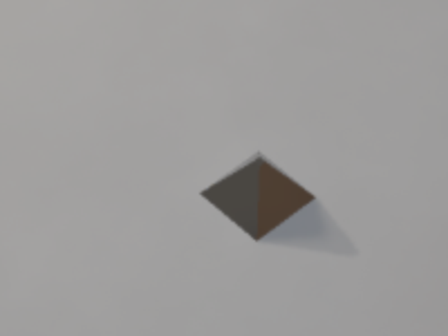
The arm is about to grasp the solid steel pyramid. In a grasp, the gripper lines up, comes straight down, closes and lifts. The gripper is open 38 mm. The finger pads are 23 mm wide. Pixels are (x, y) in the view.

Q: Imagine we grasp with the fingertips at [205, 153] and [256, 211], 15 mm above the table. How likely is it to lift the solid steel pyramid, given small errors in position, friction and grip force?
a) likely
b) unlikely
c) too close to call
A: c
